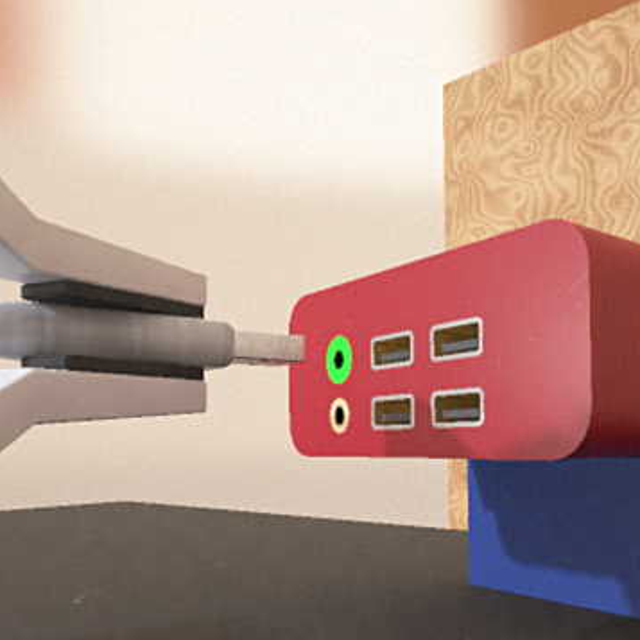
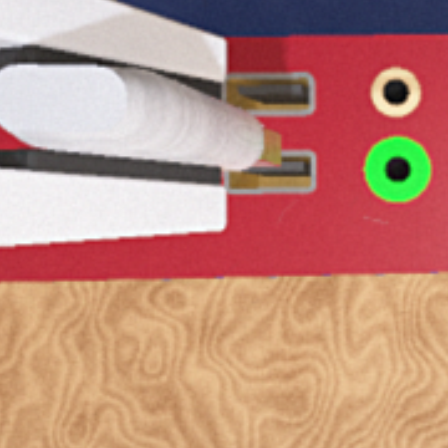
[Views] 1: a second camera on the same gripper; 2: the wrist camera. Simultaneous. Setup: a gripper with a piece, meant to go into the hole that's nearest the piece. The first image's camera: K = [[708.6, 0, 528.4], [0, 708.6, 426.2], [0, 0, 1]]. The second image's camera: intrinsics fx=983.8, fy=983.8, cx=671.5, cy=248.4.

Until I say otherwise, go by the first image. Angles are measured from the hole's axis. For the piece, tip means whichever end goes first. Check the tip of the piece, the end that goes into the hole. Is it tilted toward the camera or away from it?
Toward the camera
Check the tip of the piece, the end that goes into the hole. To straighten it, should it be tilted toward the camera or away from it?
Away from it
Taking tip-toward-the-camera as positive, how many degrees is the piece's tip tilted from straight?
4 degrees
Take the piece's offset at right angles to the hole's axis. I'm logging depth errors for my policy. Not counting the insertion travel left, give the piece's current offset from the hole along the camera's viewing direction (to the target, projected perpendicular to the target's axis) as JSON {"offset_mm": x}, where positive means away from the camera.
{"offset_mm": 2.4}
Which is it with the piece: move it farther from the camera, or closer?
Move it closer to the camera, 2.4 mm.
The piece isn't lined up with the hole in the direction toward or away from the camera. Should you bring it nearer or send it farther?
Nearer
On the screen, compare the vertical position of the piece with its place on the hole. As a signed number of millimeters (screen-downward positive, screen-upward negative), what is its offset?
+1.8 mm
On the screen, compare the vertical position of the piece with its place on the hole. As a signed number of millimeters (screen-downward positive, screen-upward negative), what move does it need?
-1.8 mm
